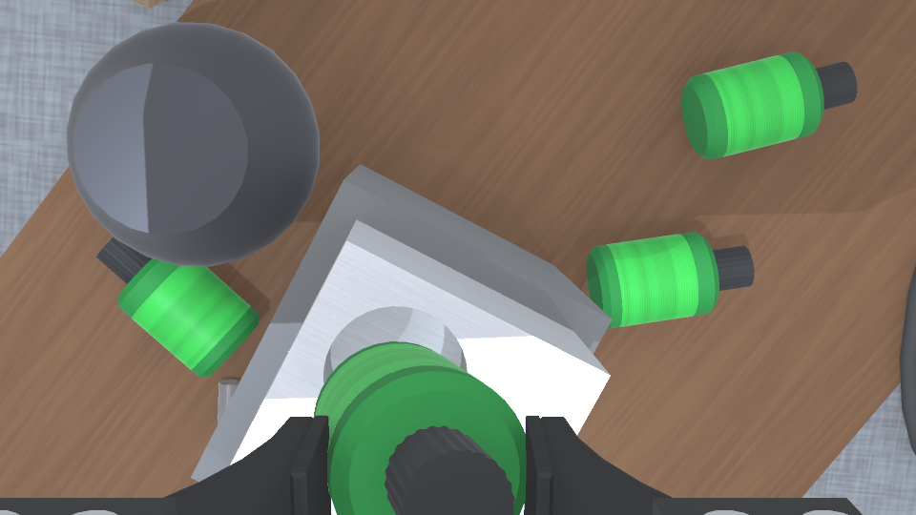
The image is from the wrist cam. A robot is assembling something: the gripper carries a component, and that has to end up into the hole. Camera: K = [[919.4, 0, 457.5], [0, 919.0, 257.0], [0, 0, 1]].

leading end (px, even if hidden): (392, 419)
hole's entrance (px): (395, 376)
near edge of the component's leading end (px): (393, 352)
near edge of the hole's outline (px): (397, 306)
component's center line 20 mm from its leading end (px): (415, 449)
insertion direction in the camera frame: [-0.06, -0.14, 0.99]
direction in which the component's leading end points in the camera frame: [-0.22, -0.03, 0.97]
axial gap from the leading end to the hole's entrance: 24.0 mm
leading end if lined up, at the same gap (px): (394, 419)
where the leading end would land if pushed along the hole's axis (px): (393, 377)
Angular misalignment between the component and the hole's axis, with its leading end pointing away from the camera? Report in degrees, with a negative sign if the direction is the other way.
7
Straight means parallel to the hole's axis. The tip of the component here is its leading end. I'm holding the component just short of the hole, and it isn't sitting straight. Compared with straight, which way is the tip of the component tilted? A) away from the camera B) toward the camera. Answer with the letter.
A
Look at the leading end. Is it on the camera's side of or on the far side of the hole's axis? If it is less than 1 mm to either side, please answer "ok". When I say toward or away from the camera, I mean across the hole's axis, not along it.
ok
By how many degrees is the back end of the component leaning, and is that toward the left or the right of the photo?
9°, toward the right.
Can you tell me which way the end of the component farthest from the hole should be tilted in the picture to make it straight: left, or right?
Left
